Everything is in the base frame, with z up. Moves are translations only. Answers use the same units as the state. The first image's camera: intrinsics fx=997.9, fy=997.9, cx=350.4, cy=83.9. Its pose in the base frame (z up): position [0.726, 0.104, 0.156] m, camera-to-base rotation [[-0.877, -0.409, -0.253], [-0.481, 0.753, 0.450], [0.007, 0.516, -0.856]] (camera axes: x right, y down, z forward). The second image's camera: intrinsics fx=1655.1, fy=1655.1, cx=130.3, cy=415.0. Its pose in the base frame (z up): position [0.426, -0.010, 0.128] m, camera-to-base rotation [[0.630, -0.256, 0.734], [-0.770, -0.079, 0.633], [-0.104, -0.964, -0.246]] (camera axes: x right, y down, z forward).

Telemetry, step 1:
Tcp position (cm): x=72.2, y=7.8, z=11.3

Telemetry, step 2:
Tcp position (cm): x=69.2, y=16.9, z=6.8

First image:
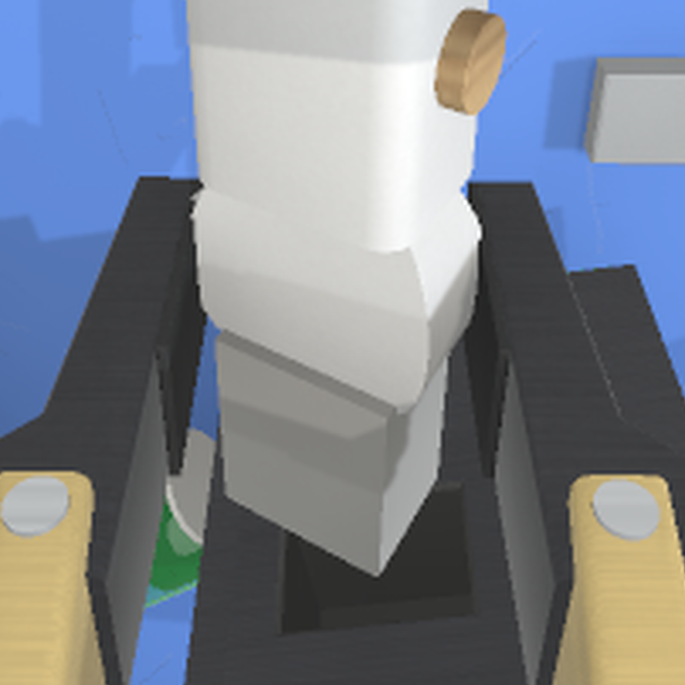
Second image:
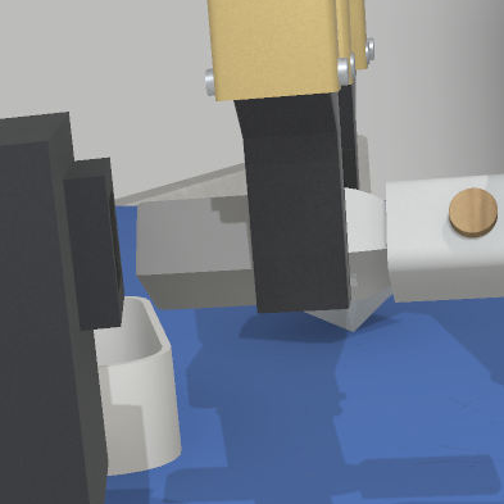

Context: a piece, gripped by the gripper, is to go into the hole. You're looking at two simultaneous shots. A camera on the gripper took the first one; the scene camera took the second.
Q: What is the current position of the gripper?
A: x=69.2, y=16.9, z=6.8
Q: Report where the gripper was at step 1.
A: x=72.2, y=7.8, z=11.3
